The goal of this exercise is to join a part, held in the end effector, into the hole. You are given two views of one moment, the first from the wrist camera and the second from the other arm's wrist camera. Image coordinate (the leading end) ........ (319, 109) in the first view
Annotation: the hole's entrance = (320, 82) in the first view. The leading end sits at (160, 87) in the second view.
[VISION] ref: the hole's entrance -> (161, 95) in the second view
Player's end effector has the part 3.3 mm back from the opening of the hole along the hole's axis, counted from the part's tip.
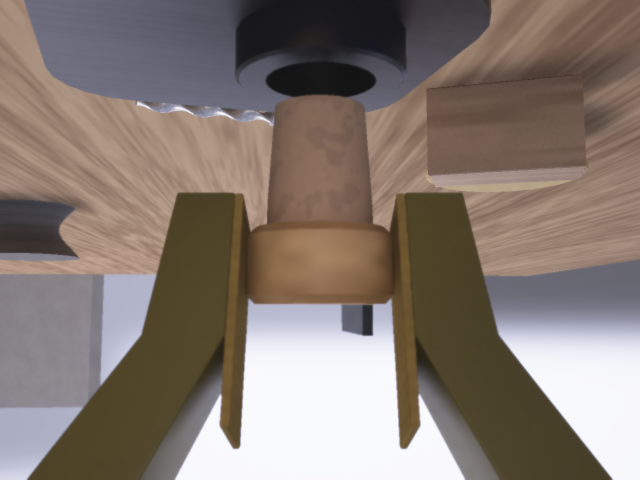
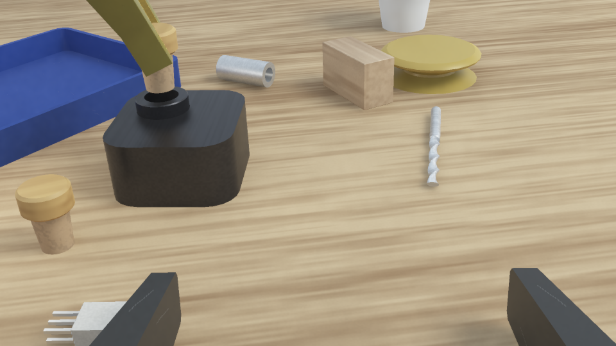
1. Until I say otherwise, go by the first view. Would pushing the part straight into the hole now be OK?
Yes. It's lined up and straight, so guide it straight in.
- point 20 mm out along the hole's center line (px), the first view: (321, 247)
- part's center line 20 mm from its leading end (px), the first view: (319, 275)
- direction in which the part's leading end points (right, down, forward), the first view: [0.00, -0.99, 0.10]
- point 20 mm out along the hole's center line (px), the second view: (153, 46)
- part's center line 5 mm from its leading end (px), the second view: (158, 75)
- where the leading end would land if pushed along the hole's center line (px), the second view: (161, 95)
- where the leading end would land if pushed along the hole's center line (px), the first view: (319, 82)

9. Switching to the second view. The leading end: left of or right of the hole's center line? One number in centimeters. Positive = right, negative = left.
0.0

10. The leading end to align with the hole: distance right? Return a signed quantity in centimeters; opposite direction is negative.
0.0
